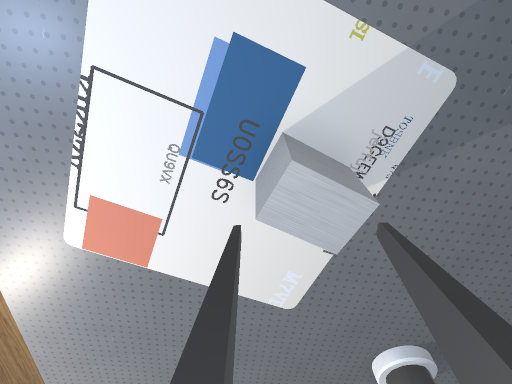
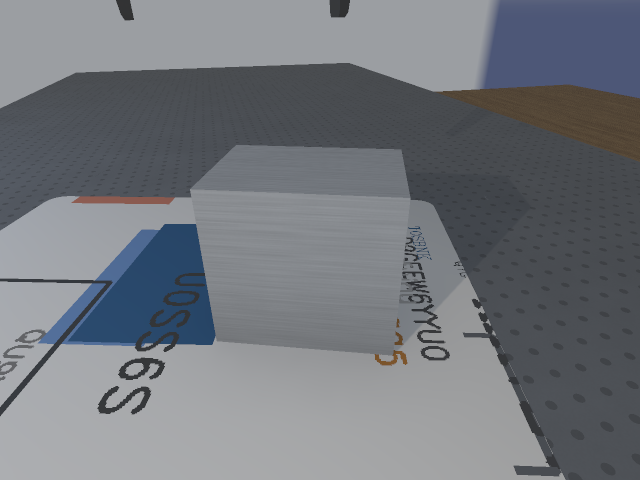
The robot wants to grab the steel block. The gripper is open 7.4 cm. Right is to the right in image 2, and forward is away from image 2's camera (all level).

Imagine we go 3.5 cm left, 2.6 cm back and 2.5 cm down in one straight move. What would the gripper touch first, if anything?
Nothing
